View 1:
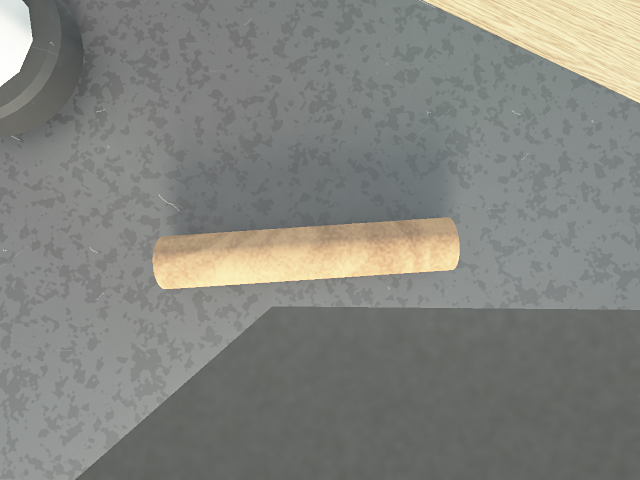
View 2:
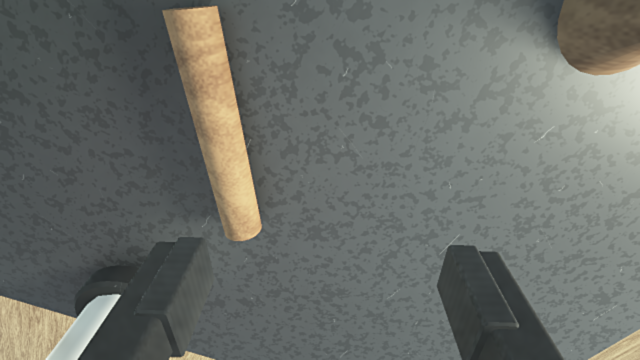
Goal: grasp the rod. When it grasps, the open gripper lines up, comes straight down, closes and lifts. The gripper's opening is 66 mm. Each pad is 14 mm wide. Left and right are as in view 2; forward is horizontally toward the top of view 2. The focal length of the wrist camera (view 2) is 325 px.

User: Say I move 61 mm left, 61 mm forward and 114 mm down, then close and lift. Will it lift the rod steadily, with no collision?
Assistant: Yes.

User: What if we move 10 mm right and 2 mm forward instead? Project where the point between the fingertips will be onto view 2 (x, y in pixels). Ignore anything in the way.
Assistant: (360, 257)

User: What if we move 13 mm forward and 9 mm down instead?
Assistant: (326, 207)
